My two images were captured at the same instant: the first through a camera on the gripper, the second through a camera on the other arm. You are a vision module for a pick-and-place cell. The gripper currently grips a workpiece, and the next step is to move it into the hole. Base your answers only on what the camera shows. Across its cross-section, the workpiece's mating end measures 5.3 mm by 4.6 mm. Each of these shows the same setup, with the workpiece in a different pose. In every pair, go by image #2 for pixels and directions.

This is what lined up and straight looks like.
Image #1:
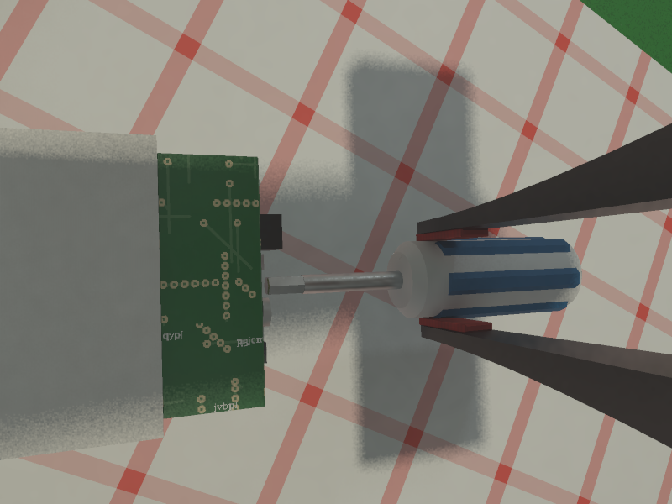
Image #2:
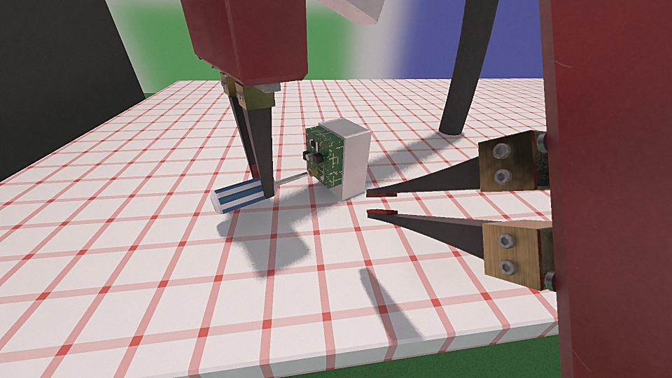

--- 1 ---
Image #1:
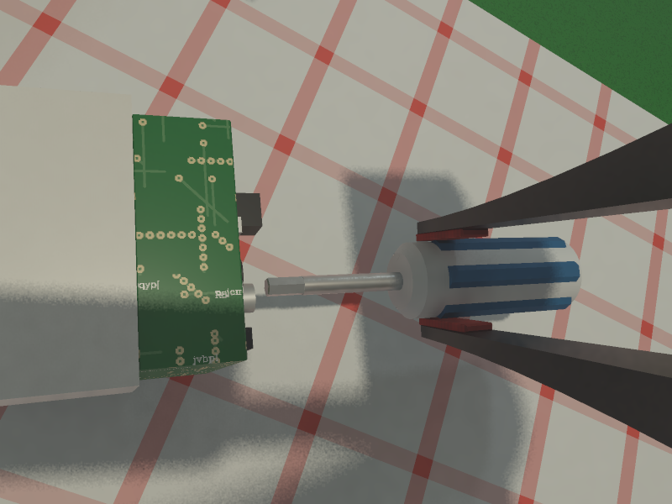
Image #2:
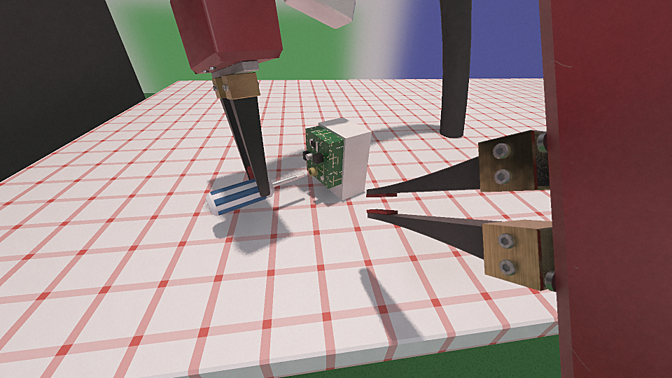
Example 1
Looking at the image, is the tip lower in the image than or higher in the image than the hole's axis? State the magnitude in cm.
Higher, 0.01 cm
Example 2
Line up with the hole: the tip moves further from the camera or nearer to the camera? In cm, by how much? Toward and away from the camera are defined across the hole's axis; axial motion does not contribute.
Nearer, 0.01 cm
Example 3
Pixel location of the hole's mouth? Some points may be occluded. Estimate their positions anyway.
(310, 172)
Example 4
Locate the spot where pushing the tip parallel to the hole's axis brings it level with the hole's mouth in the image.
(310, 172)
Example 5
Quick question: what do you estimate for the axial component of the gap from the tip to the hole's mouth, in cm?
0.80 cm

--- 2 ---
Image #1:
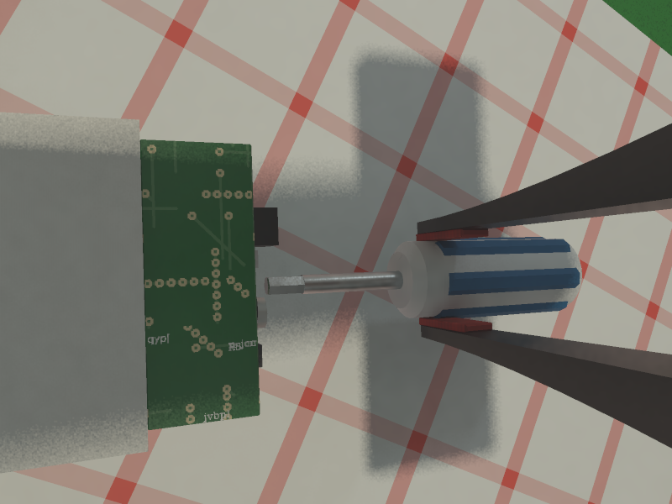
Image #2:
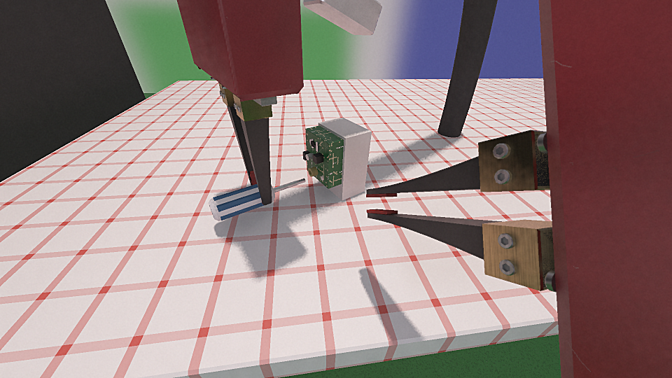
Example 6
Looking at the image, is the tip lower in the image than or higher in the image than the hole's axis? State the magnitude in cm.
Lower, 0.60 cm
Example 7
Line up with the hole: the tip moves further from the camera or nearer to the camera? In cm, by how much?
Nearer, 0.51 cm
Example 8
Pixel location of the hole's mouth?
(310, 172)
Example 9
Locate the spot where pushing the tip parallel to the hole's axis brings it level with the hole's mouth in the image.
(310, 178)
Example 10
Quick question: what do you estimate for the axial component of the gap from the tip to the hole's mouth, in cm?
0.73 cm

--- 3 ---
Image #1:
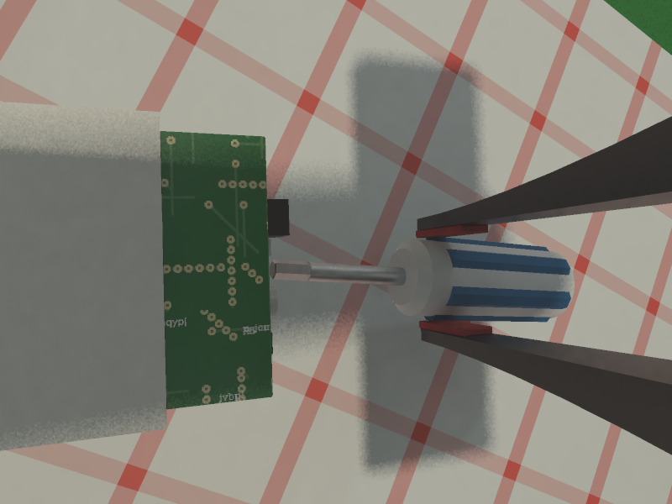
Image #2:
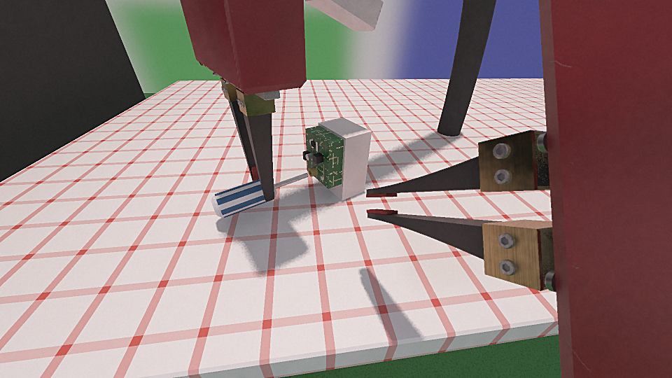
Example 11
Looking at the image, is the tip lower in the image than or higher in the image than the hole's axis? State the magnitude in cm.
Lower, 0.13 cm
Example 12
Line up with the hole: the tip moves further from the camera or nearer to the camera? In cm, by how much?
Further, 0.11 cm
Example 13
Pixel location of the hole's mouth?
(310, 172)
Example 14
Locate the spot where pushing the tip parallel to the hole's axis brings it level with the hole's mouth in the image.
(311, 173)
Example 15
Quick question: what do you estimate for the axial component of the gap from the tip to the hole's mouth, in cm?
0.46 cm

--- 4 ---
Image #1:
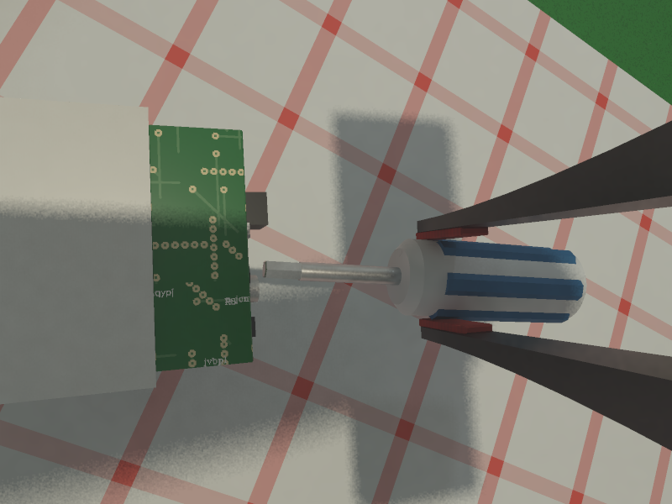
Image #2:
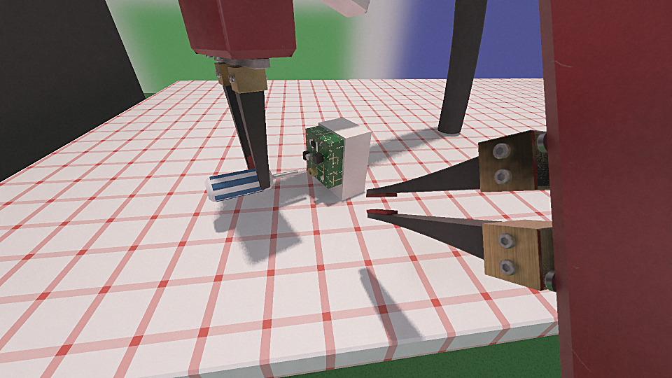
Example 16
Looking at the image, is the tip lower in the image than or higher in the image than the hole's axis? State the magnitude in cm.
Higher, 0.40 cm
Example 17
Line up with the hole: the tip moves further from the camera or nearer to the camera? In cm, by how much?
Further, 0.29 cm
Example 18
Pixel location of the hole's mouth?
(310, 172)
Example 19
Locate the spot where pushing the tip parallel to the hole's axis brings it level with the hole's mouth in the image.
(310, 168)
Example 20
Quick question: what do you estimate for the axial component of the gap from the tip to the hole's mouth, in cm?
0.56 cm

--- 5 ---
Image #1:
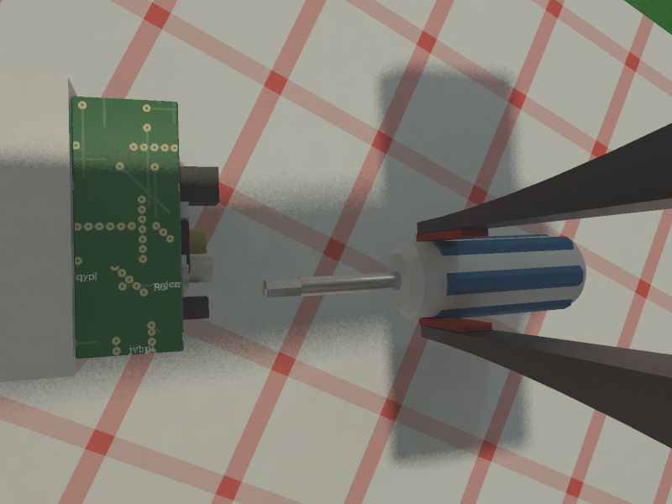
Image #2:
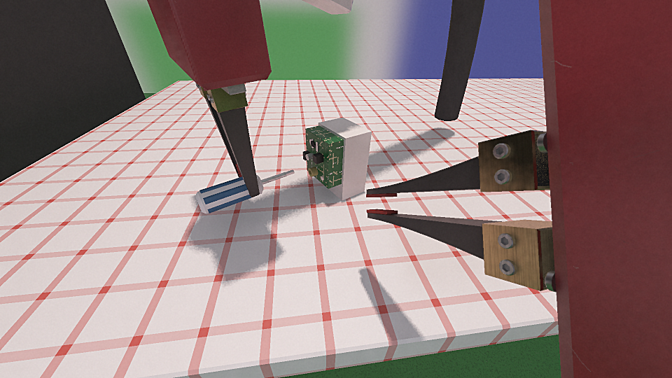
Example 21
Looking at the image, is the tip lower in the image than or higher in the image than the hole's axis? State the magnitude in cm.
Higher, 0.71 cm
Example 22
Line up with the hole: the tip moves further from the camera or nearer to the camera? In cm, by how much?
Nearer, 0.94 cm
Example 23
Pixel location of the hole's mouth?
(310, 172)
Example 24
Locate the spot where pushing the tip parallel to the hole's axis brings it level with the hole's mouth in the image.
(305, 167)
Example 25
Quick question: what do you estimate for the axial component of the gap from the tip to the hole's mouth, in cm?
1.52 cm
